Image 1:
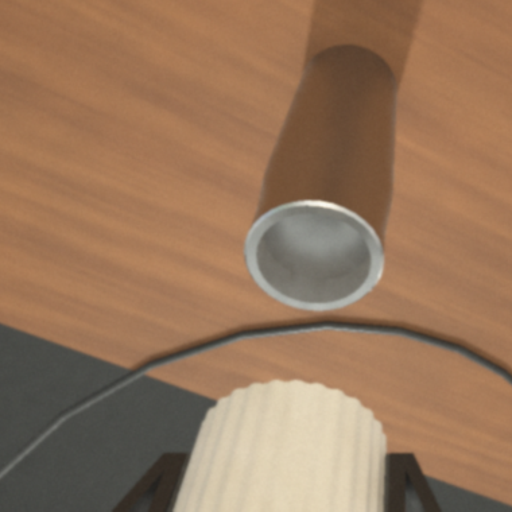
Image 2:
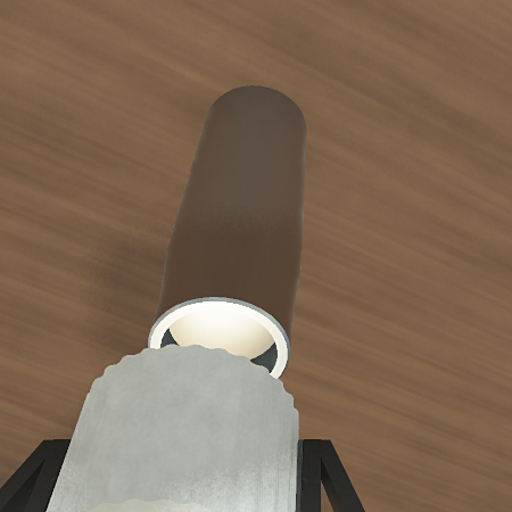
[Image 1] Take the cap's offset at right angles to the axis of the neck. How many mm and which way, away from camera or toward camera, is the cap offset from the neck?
20.3 mm away from the camera.
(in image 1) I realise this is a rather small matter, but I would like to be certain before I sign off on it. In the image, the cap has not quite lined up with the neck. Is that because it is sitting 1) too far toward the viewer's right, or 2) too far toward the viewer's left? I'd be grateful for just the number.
1
